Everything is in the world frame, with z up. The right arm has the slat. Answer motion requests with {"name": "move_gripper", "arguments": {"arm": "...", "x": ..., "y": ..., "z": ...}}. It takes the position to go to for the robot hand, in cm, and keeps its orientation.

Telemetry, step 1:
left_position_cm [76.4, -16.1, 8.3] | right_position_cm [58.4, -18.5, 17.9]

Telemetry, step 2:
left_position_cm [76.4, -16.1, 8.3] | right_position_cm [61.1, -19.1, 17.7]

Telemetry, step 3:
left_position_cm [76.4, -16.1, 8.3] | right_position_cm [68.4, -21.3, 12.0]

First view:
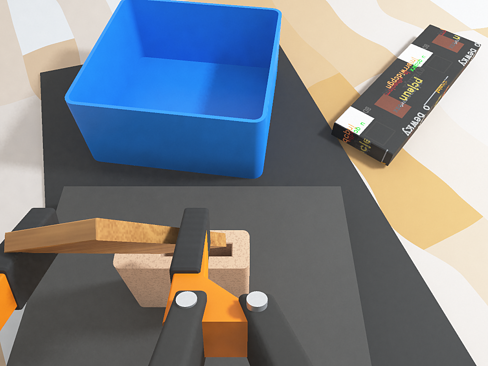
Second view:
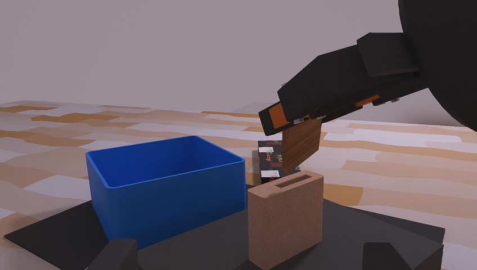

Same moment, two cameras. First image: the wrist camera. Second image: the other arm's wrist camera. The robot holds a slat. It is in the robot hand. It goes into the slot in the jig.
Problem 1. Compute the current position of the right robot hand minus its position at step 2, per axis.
[7.3, -2.2, -5.7]
